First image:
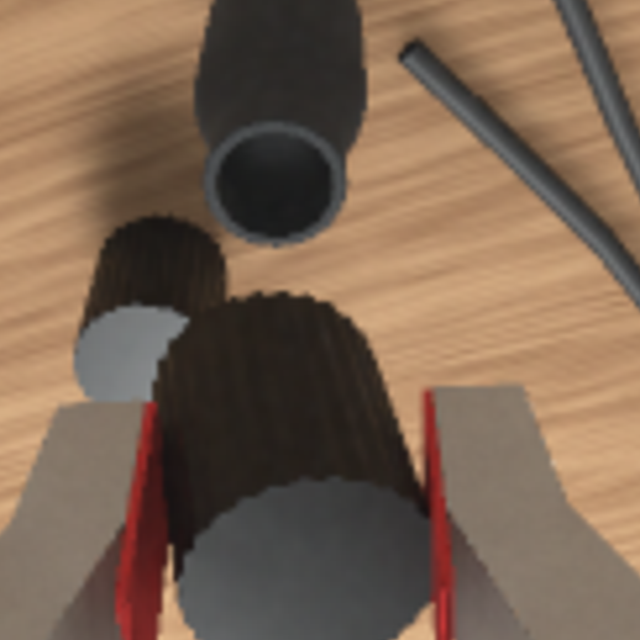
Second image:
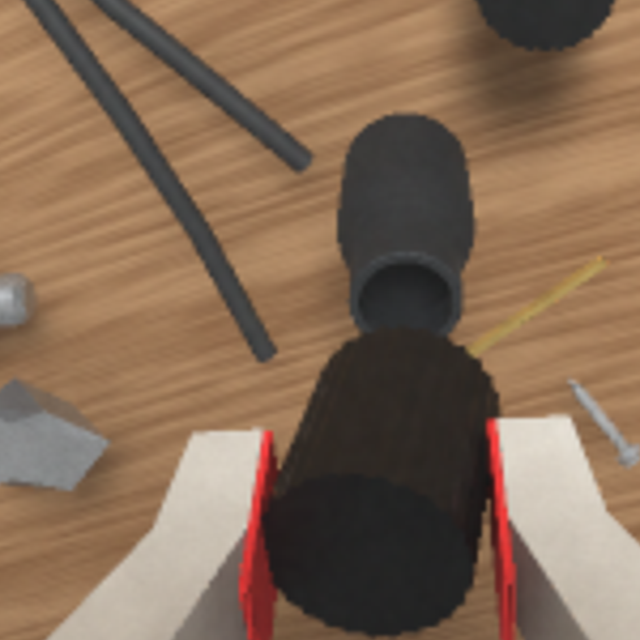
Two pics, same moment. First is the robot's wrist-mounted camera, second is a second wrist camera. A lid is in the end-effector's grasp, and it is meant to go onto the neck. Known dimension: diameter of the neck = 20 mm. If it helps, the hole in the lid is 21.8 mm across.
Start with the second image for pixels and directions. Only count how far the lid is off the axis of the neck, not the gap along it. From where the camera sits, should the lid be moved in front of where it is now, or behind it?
behind

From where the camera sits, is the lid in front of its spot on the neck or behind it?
in front

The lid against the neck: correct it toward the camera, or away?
away

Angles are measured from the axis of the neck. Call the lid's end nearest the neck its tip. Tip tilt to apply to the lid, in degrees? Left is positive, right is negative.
+10°

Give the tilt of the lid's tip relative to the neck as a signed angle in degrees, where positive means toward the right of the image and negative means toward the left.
+10°

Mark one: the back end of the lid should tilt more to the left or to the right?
right
